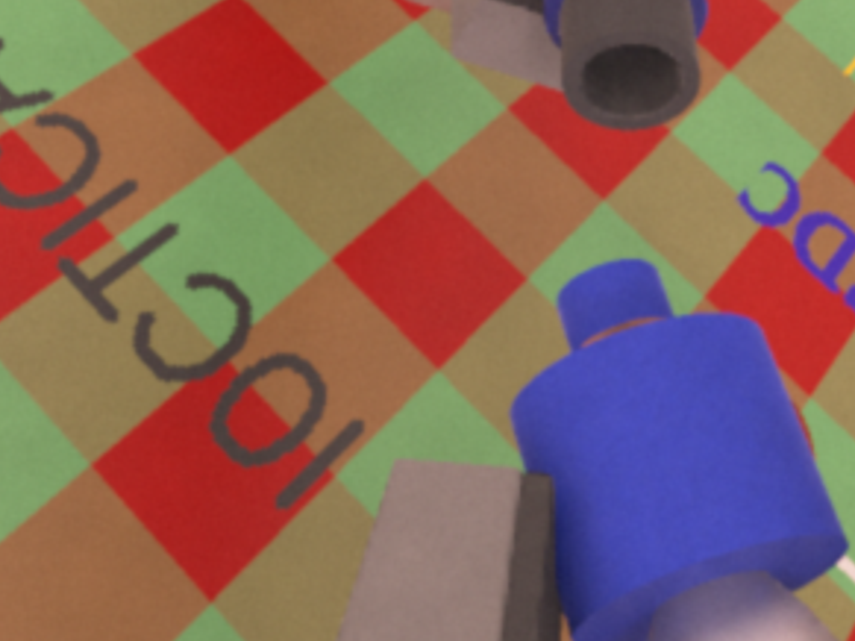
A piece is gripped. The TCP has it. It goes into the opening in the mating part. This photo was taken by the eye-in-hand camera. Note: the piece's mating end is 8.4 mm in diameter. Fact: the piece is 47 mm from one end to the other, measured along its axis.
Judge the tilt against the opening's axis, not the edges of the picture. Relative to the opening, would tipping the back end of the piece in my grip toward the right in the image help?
No

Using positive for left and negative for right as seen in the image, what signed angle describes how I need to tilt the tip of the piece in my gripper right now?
-15°

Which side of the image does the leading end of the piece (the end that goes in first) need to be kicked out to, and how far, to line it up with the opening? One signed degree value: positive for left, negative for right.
-15°

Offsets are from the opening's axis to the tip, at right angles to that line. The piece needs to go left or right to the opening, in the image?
Right

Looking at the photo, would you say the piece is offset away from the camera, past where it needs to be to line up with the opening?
Yes

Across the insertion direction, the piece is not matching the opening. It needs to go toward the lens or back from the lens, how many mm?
Toward the lens, 2 mm.

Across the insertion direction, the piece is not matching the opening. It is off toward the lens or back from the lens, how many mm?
Back from the lens, 2 mm.

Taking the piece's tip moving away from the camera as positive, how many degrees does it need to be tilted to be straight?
14°
